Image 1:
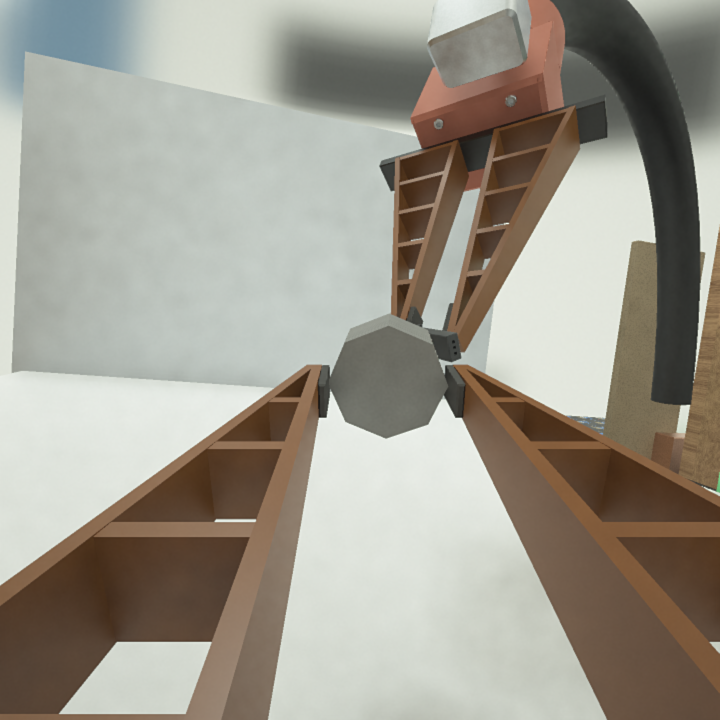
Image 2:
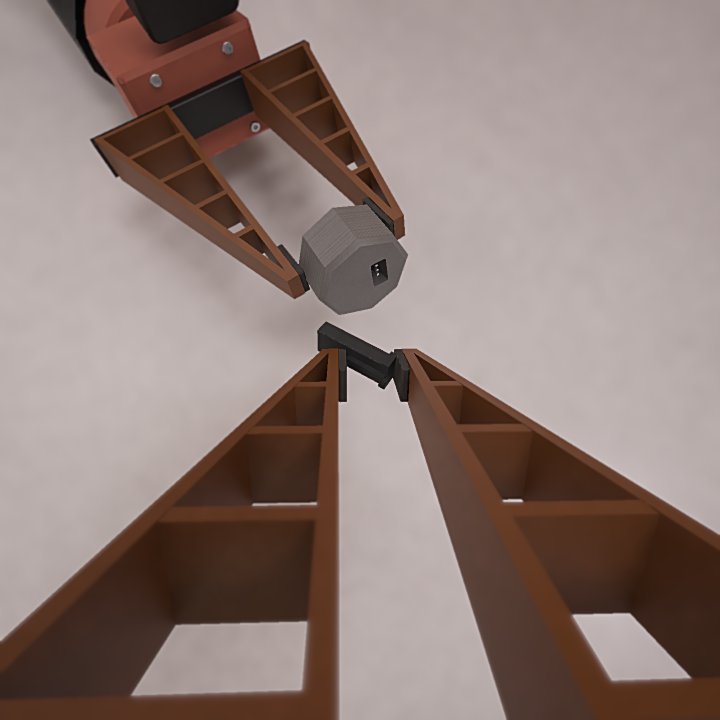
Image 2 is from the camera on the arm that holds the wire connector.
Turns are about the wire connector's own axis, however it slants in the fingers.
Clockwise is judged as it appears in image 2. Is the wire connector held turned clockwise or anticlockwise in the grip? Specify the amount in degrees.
Clockwise, 3°
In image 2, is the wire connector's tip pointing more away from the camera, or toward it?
Away
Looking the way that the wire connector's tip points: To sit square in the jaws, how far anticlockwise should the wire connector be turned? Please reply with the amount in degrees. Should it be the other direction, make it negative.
3
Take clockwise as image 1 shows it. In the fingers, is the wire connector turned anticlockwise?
Yes
